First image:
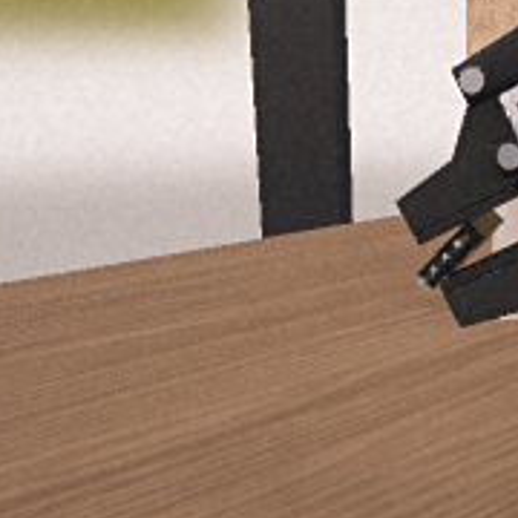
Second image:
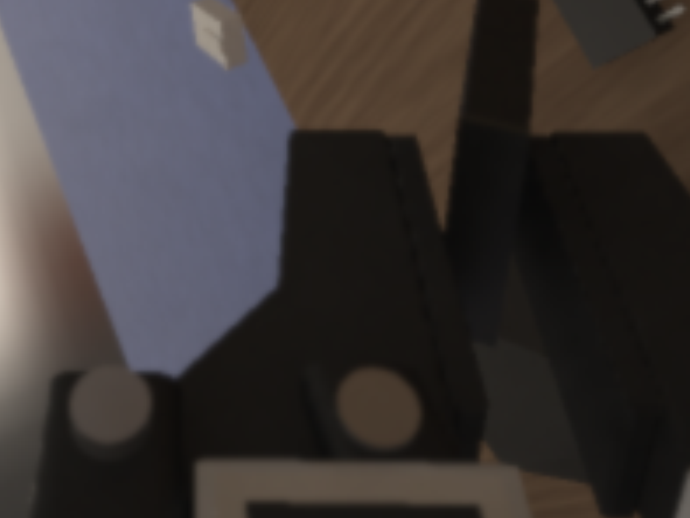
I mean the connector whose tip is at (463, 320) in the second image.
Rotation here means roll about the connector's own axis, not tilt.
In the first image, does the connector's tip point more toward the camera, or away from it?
Toward

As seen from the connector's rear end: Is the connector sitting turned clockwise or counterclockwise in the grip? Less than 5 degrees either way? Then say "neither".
Clockwise

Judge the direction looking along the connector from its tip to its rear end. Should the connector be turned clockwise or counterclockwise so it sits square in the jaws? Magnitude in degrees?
Clockwise, 19 degrees

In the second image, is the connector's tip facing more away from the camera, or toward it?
Away
